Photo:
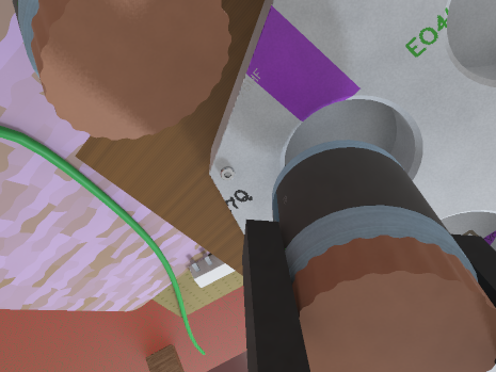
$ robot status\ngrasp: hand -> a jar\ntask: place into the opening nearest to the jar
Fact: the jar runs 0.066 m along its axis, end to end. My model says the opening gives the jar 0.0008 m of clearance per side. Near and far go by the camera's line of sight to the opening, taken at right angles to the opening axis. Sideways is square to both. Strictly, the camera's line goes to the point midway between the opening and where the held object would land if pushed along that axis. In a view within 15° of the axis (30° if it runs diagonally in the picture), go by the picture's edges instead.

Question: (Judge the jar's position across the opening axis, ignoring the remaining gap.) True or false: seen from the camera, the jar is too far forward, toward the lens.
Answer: False

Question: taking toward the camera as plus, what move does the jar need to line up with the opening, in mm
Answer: +3 mm

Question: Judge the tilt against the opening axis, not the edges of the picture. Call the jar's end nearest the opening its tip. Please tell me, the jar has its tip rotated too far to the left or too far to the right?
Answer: Too far to the right.

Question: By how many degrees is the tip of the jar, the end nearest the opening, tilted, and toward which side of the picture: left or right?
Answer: 2° to the right

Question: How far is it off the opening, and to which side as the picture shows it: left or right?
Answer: 10 mm to the left
